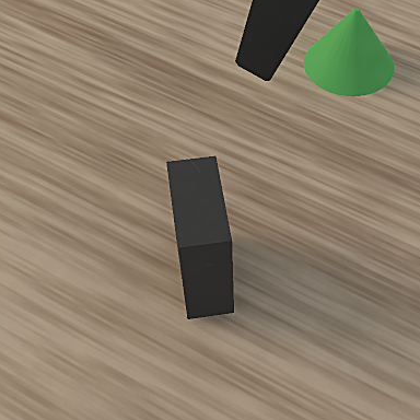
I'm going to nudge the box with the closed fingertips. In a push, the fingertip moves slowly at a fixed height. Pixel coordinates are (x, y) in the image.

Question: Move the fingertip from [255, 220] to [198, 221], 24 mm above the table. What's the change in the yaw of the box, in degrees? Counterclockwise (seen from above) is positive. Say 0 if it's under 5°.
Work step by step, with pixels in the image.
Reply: In the image, it goes mostly left.
The center of mass is at [201, 239]. Projected to the push's height, it's at [202, 252].
The push's line passes above the center of mass.
Pushing left, above the center of mass, turns it counterclockwise.
Answer: 28
